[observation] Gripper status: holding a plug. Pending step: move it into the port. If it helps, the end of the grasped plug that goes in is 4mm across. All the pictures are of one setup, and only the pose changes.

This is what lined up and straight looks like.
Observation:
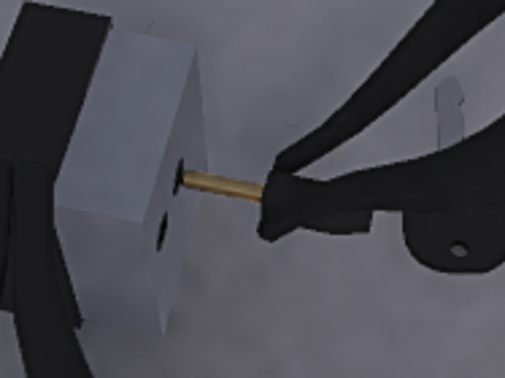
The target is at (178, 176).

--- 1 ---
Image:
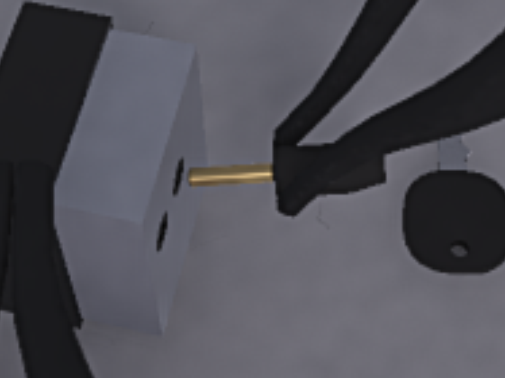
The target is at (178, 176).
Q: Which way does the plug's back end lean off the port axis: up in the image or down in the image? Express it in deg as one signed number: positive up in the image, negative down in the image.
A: +15.0
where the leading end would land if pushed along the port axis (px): (174, 174)
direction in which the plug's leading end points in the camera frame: [-0.99, 0.08, 0.11]

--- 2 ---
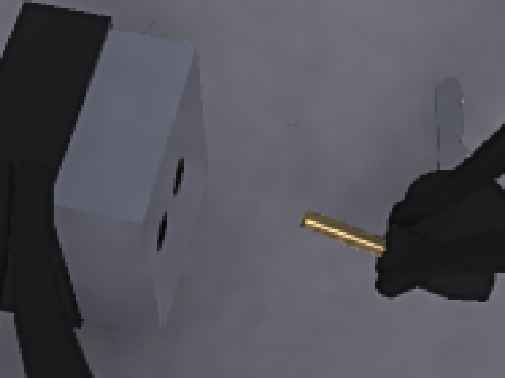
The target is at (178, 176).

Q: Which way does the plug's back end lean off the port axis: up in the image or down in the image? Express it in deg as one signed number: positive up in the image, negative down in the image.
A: -8.2
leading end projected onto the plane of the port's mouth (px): (170, 190)
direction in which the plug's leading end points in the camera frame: [-0.94, -0.34, -0.01]

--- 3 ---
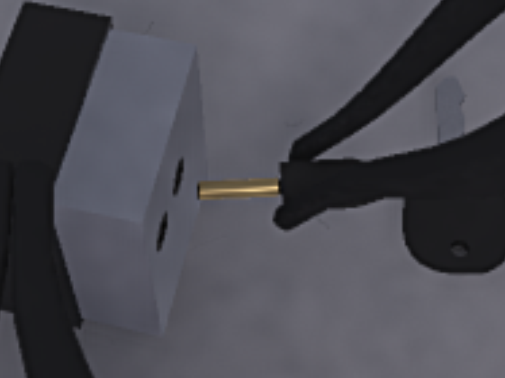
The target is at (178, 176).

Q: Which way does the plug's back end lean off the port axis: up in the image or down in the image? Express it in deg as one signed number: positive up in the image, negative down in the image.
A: +14.5
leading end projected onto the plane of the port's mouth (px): (178, 187)
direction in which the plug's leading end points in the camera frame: [-1.00, 0.06, 0.06]

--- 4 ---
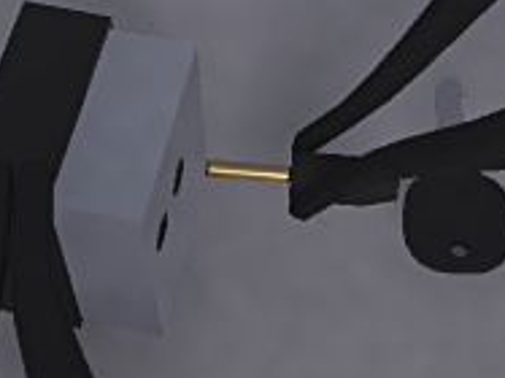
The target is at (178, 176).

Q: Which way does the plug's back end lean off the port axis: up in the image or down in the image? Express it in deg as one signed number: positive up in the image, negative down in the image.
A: +6.7
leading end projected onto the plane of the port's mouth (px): (182, 163)
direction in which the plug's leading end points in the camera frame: [-0.99, -0.07, 0.08]

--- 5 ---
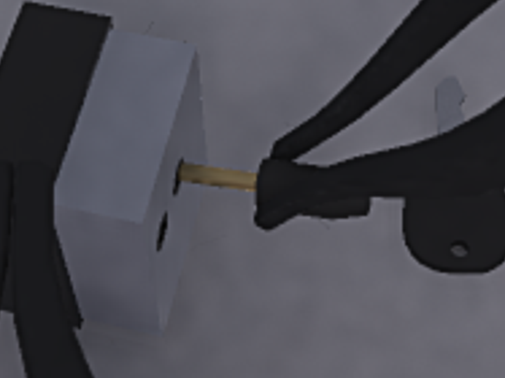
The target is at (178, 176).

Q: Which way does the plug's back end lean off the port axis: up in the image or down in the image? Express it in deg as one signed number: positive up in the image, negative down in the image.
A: +3.2
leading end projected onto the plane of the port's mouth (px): (178, 171)
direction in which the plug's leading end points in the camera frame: [-0.94, -0.09, 0.32]

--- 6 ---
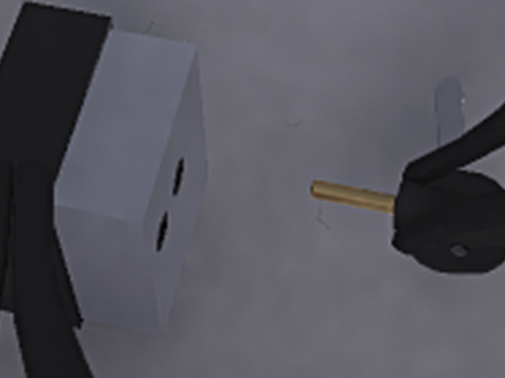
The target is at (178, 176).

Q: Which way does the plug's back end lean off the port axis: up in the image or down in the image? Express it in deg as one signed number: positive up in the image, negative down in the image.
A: +0.2
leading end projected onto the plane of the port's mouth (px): (181, 161)
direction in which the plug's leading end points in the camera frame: [-0.95, -0.16, 0.27]

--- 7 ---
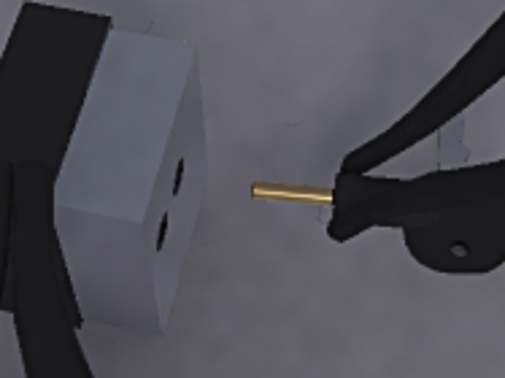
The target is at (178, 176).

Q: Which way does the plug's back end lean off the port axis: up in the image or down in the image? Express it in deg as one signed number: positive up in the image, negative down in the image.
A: +6.3
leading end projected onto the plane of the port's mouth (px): (186, 176)
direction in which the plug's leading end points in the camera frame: [-0.99, -0.08, 0.09]
